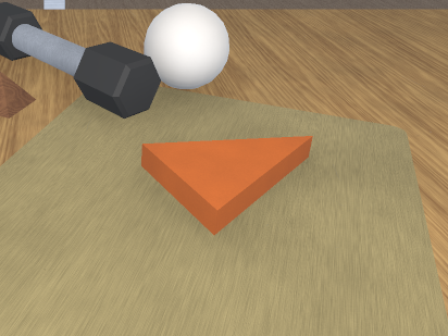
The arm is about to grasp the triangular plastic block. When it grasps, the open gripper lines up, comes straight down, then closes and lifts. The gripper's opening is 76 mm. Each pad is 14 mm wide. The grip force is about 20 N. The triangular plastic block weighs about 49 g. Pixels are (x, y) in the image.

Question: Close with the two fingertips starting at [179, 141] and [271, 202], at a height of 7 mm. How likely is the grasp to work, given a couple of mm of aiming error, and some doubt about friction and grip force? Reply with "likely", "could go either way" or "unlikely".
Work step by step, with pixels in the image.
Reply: Way in: clear.
The fingers overlap it by 9 mm from their tips.
Width at the pads: 52 mm
Once gripped, the pads press on it about 20° from head-on.
Weight: about 49 g
Center of mass: [224, 171], 2 mm horizontally from the middle of where it's gripped
The pads can hold that.
Answer: likely
